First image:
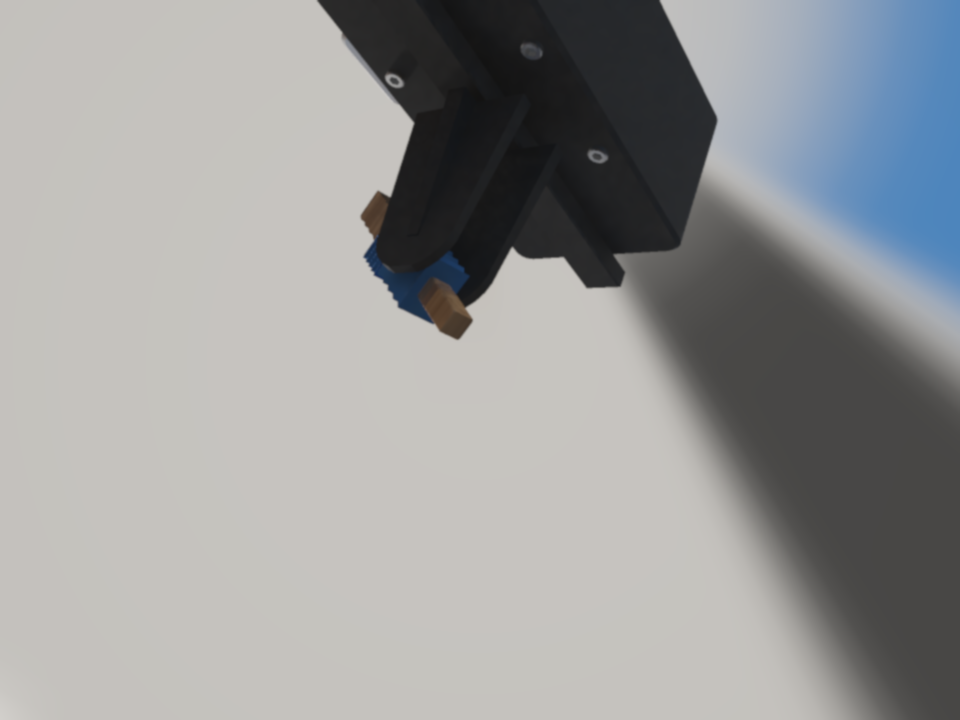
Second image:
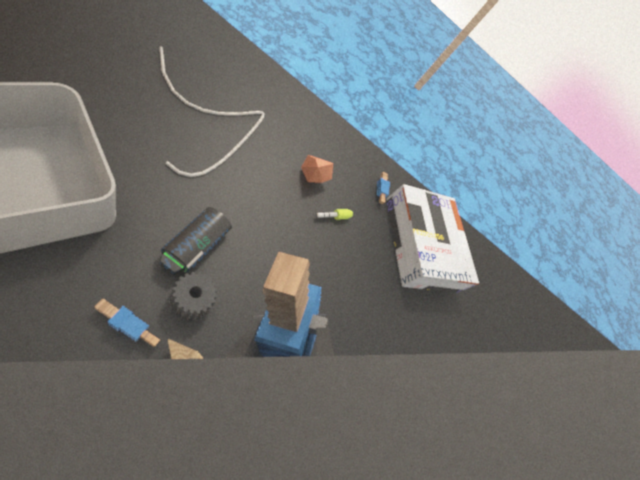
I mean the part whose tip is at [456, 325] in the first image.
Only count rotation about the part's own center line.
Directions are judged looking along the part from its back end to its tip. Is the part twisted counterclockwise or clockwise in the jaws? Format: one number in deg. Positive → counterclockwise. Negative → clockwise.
-17
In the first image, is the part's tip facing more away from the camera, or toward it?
Toward
